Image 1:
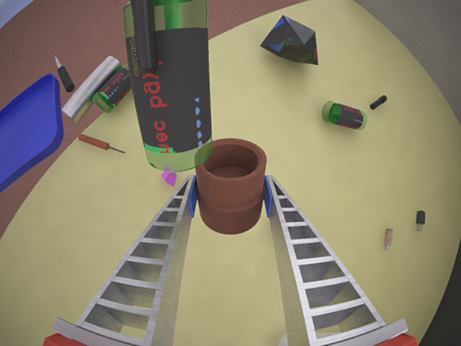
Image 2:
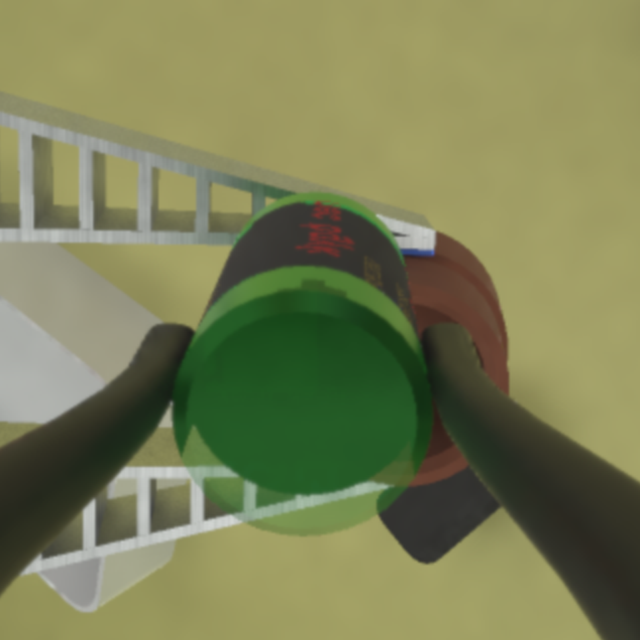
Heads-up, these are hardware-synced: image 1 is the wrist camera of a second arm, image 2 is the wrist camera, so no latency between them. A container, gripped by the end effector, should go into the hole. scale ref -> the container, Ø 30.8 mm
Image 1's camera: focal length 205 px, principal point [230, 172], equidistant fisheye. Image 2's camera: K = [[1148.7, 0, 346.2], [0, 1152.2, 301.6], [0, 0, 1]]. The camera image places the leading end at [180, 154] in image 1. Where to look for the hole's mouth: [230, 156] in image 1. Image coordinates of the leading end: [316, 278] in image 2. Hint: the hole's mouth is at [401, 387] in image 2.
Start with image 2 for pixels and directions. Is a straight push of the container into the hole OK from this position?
Not yet. Swing the container's rear end 3° left, pivoting on its leading end. Move the container 18 mm right and 22 mm to the far side. Then slide it straight in.
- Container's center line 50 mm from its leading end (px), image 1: [167, 42]
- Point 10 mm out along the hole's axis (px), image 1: [230, 141]
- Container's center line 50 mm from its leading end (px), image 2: [306, 373]
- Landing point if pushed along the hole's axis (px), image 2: [322, 261]
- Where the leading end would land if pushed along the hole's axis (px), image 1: [184, 175]
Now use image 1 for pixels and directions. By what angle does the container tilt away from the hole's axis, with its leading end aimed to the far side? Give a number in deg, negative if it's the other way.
-3
